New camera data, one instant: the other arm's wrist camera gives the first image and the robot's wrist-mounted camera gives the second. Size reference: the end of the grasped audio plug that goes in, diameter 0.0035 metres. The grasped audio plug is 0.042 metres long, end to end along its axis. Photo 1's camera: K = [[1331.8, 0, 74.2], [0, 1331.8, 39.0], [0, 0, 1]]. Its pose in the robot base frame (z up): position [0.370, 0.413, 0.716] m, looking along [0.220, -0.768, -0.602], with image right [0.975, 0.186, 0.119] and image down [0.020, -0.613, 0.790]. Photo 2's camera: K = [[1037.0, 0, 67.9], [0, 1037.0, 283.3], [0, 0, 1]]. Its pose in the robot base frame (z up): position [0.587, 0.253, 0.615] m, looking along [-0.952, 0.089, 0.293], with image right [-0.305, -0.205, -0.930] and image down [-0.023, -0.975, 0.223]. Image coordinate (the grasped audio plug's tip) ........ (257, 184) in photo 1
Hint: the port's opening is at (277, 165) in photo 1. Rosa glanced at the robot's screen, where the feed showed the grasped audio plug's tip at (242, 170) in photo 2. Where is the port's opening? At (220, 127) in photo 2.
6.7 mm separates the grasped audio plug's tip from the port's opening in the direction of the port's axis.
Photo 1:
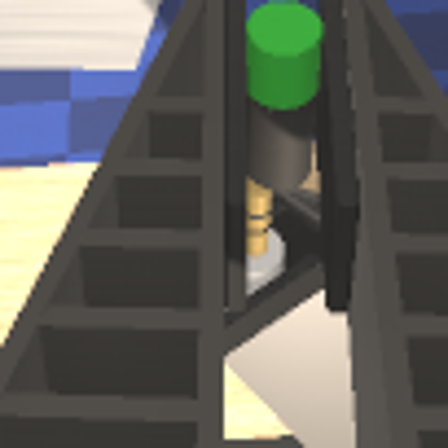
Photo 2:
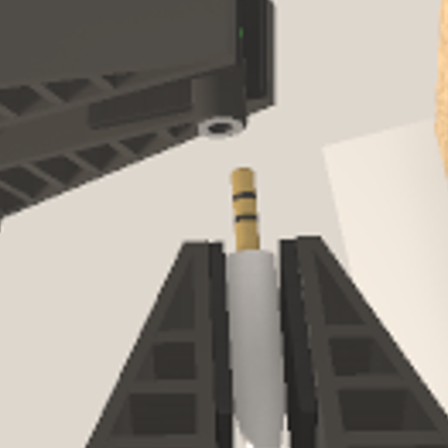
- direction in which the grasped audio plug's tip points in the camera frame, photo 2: [-0.02, -0.96, 0.29]
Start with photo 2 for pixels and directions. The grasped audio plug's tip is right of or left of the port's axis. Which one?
right
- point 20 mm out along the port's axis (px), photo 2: (226, 252)
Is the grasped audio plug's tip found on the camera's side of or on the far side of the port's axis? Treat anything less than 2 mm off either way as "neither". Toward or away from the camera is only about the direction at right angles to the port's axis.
neither
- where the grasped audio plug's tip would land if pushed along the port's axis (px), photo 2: (240, 129)
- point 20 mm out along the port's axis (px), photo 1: (272, 261)
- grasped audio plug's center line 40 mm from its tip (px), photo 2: (261, 433)
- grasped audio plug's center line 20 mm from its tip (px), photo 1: (253, 273)
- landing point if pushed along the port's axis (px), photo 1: (258, 150)
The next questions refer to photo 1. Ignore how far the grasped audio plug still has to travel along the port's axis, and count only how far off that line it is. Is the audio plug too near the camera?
No
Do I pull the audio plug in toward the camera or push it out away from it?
Pull it in toward the camera, 2 mm.
